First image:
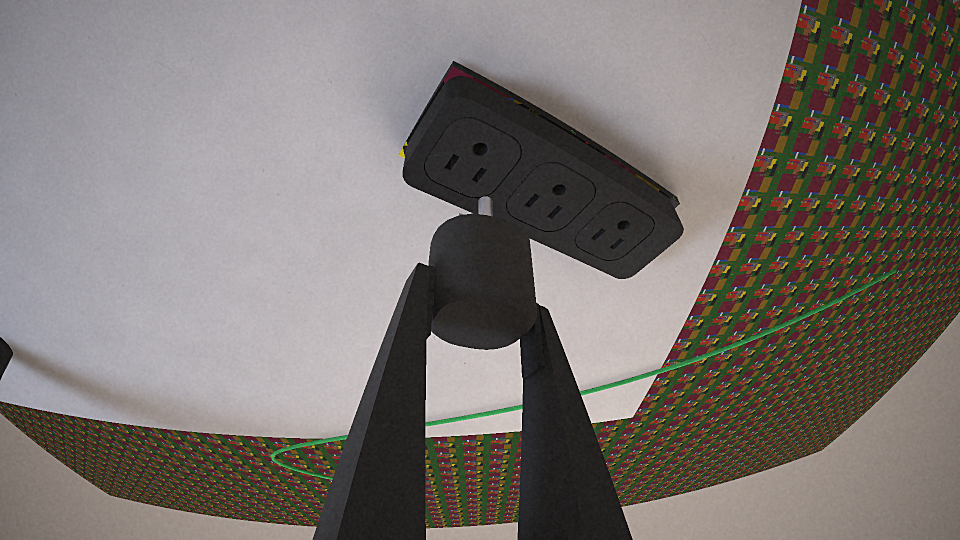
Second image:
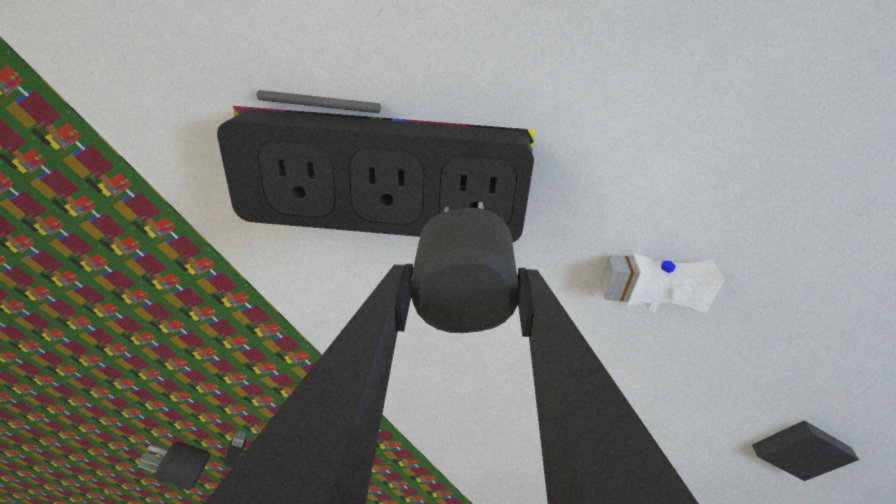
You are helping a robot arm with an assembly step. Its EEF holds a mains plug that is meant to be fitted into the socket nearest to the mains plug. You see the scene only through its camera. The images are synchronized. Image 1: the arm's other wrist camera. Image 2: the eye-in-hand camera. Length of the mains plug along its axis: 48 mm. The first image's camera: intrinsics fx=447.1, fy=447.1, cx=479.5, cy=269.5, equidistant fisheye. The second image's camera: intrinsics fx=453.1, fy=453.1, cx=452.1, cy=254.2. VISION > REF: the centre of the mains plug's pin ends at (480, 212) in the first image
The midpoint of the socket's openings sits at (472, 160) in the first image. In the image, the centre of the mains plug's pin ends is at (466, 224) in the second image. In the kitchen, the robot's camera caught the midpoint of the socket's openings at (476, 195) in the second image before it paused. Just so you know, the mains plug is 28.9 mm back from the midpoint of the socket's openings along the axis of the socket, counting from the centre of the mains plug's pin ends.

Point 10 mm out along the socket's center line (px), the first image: (472, 175)
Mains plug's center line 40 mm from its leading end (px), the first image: (480, 304)
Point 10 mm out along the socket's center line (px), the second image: (476, 205)
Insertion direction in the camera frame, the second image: [0.07, -0.52, 0.85]
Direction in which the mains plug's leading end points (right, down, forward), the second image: [0.04, -0.51, 0.86]
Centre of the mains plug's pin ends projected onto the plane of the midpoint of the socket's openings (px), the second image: (469, 193)
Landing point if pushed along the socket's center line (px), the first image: (478, 165)
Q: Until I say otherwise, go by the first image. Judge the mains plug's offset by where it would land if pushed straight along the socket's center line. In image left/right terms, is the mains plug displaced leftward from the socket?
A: No
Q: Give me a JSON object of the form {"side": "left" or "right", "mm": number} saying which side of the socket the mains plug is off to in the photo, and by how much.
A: {"side": "right", "mm": 2}
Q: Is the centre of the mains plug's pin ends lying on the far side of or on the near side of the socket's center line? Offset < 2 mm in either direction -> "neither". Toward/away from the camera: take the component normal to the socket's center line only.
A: Far side
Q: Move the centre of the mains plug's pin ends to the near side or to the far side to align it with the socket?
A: Near side
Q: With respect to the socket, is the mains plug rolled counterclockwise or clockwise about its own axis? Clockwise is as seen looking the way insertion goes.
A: Counterclockwise
